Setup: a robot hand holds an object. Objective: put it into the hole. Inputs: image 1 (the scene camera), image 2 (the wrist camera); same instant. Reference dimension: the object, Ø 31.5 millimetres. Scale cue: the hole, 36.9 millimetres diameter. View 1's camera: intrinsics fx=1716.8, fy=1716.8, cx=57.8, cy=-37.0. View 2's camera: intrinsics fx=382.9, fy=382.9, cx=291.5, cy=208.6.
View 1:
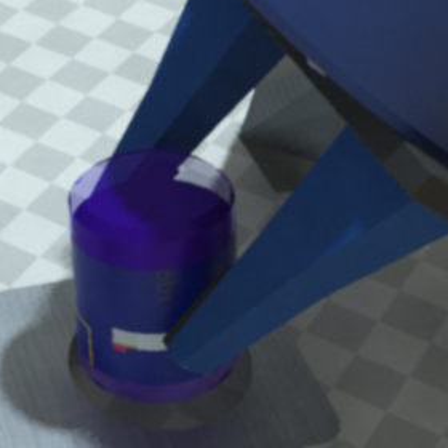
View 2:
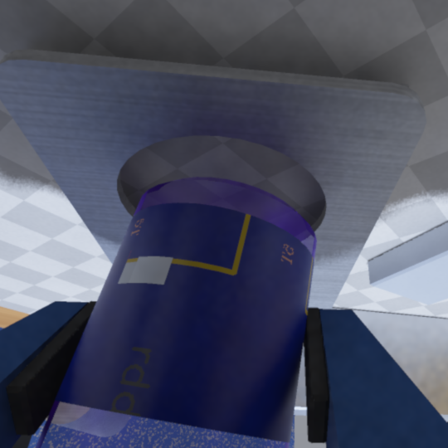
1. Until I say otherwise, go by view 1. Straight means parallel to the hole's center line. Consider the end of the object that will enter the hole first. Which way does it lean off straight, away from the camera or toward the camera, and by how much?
Toward the camera, 5°
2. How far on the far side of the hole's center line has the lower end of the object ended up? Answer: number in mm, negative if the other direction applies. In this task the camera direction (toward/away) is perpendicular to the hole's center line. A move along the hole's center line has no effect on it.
-1.7
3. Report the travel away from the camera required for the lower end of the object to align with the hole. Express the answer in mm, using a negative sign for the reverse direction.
1.7
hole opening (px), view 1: x=160, y=361
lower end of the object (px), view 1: x=158, y=358
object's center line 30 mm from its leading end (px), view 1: x=152, y=231
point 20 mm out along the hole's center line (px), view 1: x=167, y=284
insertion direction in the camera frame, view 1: [-0.04, 0.86, 0.51]
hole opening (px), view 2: x=224, y=208
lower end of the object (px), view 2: x=231, y=222
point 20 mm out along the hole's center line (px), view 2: x=208, y=316
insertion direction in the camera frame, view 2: [0.02, -0.83, 0.56]
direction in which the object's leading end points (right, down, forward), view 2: [0.15, -0.85, 0.51]
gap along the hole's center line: 2.3 mm
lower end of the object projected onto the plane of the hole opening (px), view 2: x=232, y=211
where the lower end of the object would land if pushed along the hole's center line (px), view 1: x=158, y=366
